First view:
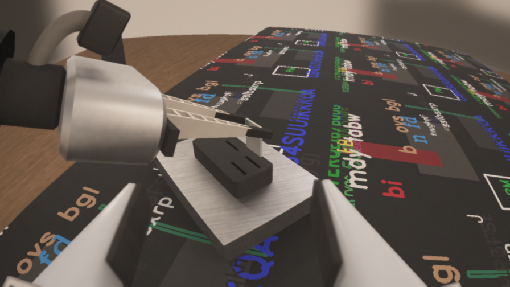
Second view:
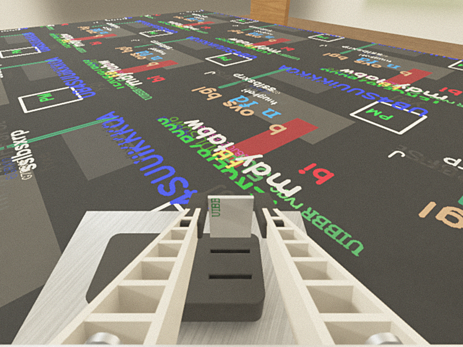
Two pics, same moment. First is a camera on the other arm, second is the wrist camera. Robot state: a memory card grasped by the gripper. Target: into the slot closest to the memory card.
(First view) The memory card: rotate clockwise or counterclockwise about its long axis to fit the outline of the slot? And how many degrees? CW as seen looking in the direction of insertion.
0°
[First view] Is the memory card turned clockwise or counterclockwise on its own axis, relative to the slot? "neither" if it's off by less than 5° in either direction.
neither
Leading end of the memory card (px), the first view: (254, 151)
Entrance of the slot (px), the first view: (252, 161)
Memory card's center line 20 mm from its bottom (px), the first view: (253, 133)
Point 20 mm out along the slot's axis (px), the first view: (252, 145)
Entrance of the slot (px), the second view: (230, 251)
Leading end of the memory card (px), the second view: (230, 236)
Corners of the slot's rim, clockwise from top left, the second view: (210, 249), (250, 249), (250, 252), (210, 252)
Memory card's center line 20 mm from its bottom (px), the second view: (230, 212)
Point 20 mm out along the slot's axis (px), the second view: (230, 229)
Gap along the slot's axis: 12 mm
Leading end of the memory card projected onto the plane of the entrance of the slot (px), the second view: (230, 248)
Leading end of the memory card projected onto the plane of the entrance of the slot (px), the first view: (254, 161)
